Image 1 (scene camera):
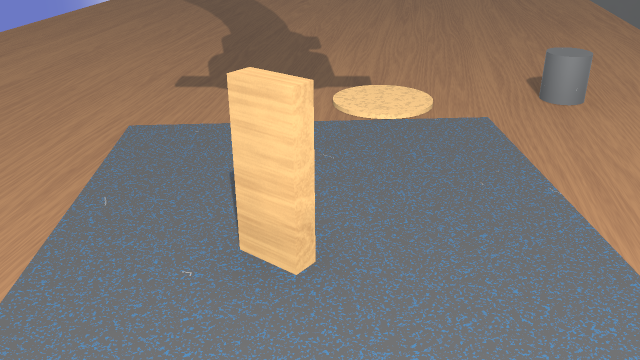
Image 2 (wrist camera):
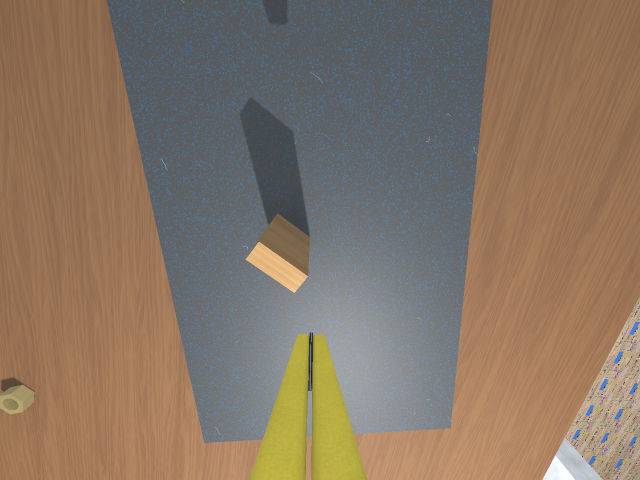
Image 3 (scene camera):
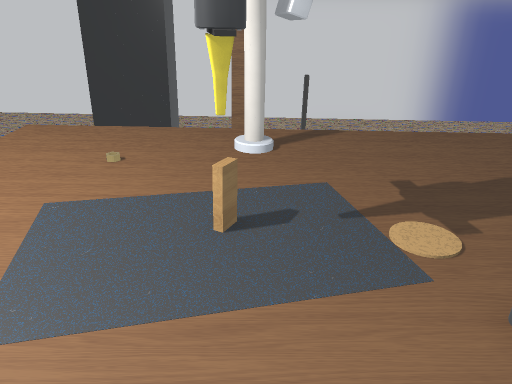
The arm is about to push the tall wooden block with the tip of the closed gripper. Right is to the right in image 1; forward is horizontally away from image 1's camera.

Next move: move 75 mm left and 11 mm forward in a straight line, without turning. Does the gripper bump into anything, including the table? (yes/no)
no
